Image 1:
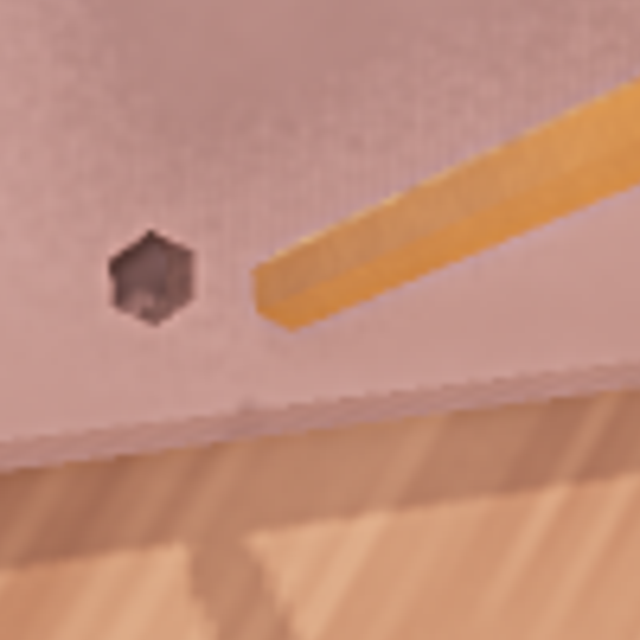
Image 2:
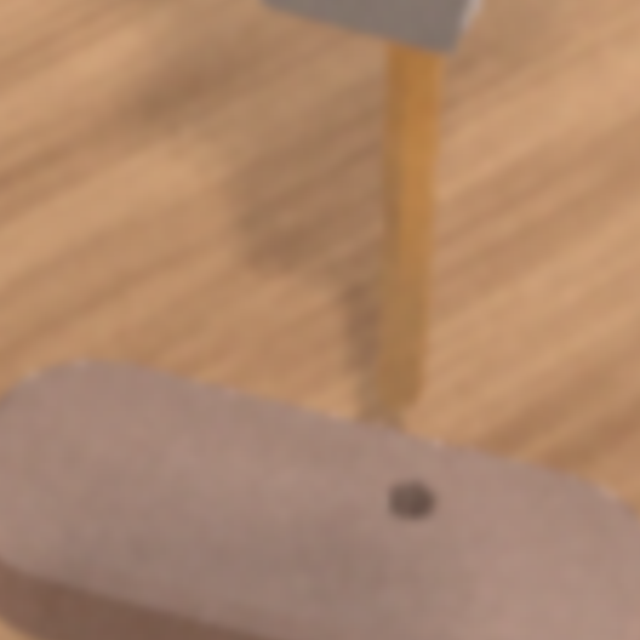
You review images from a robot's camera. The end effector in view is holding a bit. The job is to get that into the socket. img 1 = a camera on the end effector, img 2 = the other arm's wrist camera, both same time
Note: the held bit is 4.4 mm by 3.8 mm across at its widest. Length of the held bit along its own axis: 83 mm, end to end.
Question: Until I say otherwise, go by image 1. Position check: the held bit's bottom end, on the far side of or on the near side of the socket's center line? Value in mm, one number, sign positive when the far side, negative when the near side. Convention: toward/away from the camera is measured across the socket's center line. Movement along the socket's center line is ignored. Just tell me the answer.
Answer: 2.8

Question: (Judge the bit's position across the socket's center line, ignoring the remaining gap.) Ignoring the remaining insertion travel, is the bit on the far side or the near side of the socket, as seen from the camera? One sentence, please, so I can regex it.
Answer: It is on the far side.

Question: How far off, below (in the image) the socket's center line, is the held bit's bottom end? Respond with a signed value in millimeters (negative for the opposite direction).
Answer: -0.5

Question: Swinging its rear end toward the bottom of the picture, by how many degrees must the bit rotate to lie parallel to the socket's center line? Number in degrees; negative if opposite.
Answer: 13

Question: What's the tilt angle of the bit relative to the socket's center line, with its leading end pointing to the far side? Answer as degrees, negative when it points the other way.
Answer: 0
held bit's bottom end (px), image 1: (287, 290)
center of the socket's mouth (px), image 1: (153, 278)
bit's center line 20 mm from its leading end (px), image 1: (449, 216)
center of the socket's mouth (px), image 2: (410, 500)
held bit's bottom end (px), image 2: (401, 392)
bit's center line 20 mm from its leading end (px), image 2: (406, 258)
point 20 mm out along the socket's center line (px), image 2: (442, 345)
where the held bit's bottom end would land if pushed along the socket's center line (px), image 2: (382, 491)
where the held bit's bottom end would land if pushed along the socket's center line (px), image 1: (205, 277)
